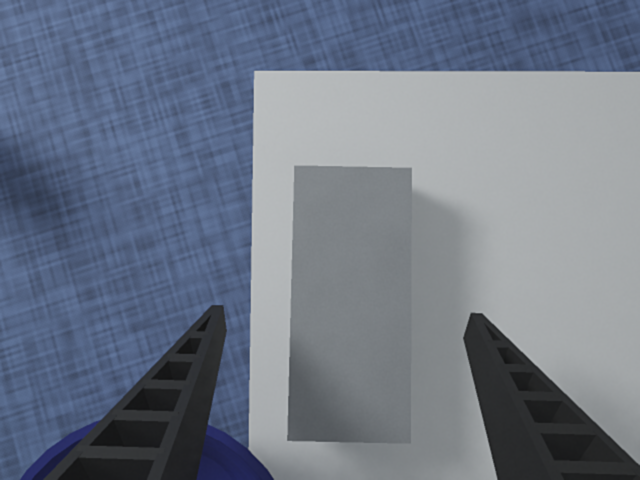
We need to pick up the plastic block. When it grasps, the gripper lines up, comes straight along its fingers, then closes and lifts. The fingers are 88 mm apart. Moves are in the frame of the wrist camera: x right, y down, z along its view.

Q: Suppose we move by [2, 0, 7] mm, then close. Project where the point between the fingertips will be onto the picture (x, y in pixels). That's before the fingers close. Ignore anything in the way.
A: [351, 317]

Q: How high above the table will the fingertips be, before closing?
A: 38 mm

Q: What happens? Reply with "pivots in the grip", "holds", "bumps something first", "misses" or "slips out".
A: misses

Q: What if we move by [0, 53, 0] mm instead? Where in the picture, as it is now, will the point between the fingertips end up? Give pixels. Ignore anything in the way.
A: [345, 466]

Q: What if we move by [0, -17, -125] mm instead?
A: [430, 390]

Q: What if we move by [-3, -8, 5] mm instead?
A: [335, 297]
